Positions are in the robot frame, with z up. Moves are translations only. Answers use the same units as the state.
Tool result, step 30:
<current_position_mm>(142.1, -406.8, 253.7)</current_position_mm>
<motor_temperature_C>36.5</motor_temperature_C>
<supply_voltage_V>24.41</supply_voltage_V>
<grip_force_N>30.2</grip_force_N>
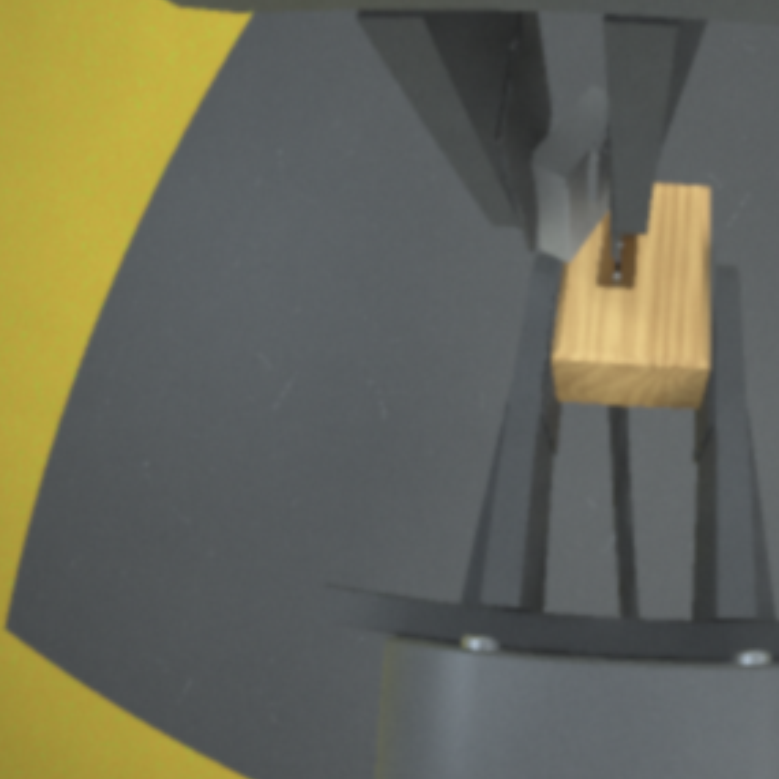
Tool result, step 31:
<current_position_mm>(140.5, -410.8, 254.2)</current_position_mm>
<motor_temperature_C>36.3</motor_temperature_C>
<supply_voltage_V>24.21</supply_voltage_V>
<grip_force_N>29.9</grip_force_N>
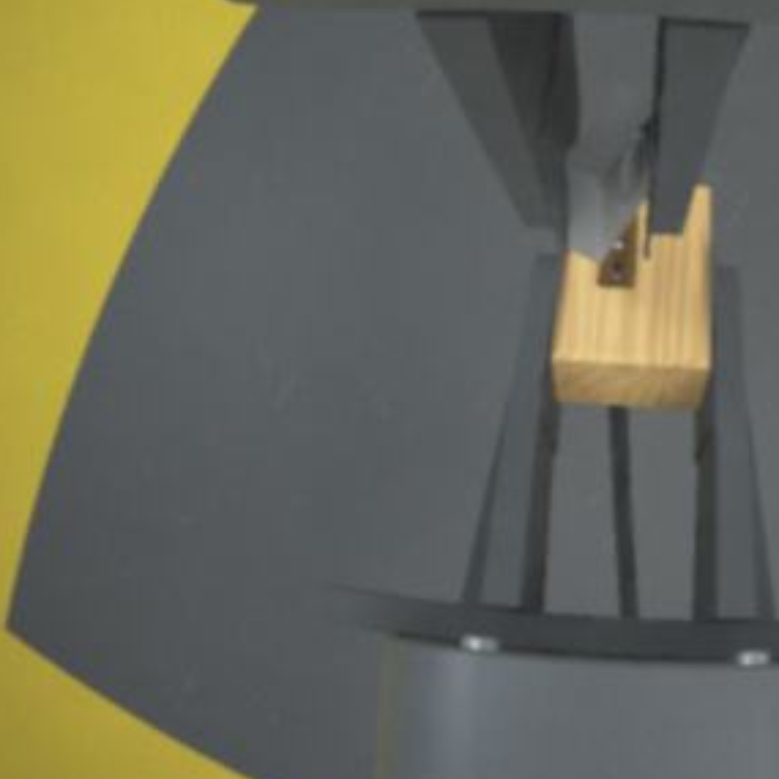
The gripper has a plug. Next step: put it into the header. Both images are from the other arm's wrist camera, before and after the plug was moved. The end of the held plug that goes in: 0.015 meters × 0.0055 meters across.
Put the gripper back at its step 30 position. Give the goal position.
(142.1, -406.8, 253.7)
